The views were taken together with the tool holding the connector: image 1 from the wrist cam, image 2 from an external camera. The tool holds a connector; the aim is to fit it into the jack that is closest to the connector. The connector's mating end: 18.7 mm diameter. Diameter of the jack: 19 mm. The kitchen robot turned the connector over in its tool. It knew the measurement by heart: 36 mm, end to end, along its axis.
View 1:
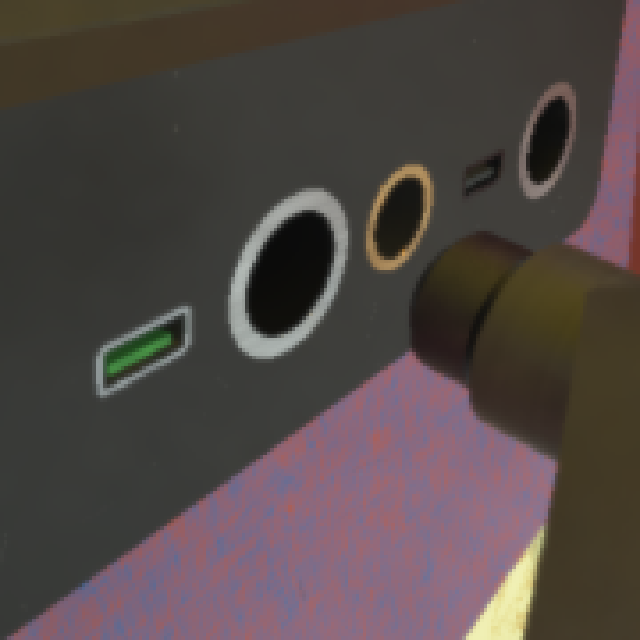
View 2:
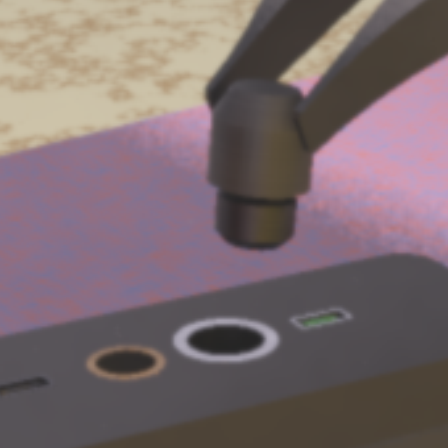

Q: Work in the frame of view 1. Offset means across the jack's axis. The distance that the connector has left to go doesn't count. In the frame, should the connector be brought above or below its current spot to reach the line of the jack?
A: Below
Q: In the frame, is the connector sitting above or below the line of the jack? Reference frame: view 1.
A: Above
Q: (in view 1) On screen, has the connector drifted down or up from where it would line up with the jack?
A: Up
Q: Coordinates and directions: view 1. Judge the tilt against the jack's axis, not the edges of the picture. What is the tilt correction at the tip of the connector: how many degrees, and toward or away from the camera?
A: 5° toward the camera
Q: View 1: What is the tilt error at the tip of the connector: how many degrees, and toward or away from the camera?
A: 5° away from the camera
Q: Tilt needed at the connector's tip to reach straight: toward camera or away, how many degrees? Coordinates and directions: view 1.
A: Toward, 5°
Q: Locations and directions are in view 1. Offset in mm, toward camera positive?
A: 7.0 mm
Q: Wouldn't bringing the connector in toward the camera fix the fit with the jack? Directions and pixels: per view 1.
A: No
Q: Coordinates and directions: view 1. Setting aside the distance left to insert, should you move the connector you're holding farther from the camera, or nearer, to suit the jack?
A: Farther
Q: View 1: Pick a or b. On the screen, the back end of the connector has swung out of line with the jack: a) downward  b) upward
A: a
